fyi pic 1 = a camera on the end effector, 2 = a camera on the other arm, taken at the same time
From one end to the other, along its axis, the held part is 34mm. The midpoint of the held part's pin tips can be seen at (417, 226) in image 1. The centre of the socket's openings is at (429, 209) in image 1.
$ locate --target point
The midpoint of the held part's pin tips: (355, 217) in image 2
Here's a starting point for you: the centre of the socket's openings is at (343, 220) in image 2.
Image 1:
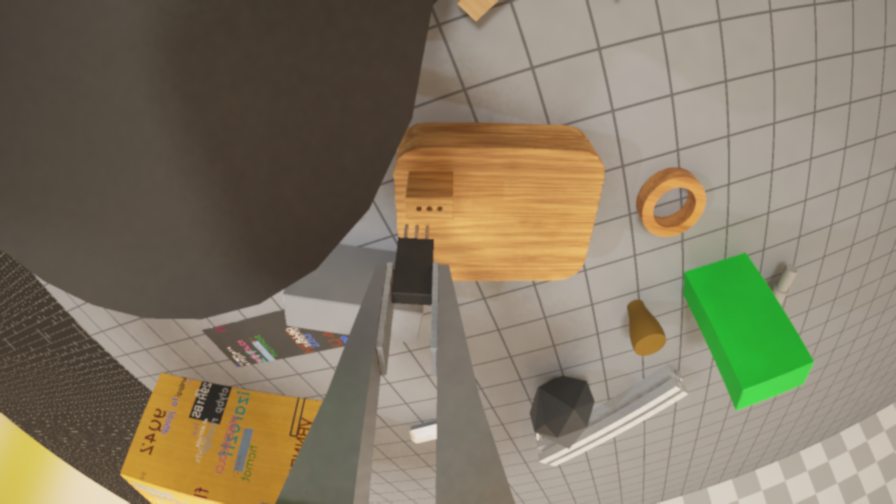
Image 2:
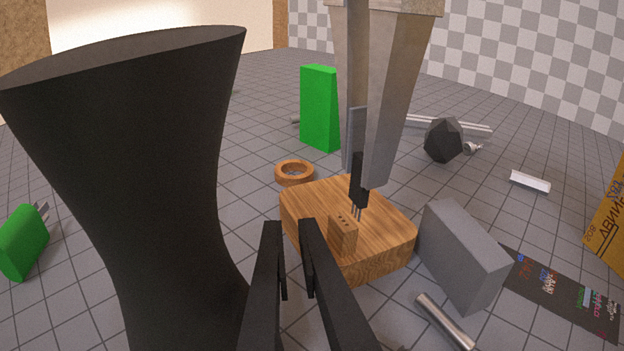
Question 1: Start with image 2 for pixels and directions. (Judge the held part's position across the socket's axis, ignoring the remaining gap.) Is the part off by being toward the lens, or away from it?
Toward the lens, 1.0 mm.

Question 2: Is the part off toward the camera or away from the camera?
toward the camera

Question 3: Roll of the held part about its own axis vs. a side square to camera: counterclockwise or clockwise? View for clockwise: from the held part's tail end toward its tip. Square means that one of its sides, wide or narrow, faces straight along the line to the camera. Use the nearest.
Counterclockwise

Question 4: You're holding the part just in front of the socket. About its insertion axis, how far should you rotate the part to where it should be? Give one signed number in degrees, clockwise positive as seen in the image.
-4°

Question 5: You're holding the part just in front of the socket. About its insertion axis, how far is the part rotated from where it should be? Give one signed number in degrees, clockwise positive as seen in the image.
+4°

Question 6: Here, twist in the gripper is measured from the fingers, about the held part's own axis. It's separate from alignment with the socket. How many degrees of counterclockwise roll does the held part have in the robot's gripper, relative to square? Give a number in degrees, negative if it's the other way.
-4

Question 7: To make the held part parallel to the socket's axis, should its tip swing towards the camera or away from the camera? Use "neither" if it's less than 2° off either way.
neither

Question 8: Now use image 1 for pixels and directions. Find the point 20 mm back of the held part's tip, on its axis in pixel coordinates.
(414, 265)

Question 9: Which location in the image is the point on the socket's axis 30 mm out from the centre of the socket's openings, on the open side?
(426, 267)

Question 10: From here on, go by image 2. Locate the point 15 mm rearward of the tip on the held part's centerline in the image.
(358, 192)

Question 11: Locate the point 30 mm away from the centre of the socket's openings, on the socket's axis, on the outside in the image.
(348, 170)

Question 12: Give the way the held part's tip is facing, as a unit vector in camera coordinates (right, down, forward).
[-0.04, 0.86, 0.51]

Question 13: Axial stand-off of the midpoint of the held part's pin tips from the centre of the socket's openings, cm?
0.39 cm

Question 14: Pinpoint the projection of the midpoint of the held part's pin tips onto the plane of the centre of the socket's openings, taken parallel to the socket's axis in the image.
(354, 223)

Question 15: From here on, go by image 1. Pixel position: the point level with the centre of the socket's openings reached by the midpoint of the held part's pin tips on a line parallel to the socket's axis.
(417, 219)
